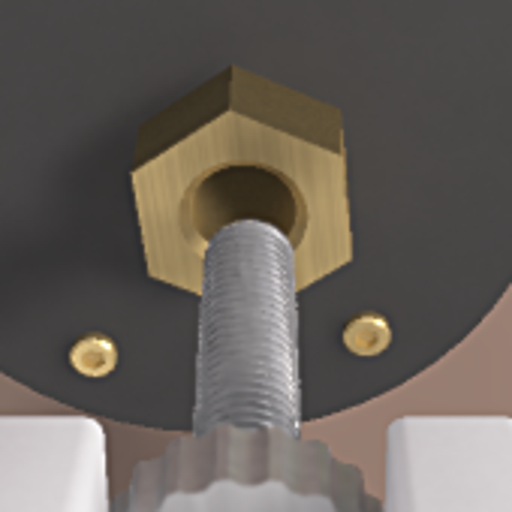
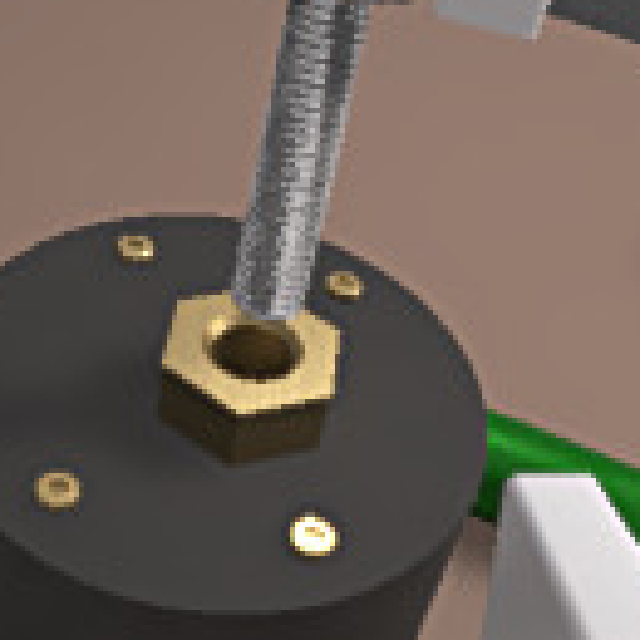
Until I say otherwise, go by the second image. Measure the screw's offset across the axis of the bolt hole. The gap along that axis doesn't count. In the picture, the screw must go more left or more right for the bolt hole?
More left
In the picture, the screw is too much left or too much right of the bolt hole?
Too much right
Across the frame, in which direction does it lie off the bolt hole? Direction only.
right
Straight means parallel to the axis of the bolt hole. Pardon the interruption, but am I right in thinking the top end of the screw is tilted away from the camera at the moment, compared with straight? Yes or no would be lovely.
Yes
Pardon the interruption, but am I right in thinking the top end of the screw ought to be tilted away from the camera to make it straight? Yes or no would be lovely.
No
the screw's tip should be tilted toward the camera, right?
no
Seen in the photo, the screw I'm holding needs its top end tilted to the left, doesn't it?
Yes
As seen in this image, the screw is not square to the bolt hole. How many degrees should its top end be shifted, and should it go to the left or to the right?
2 degrees, to the left
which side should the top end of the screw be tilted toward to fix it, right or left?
left
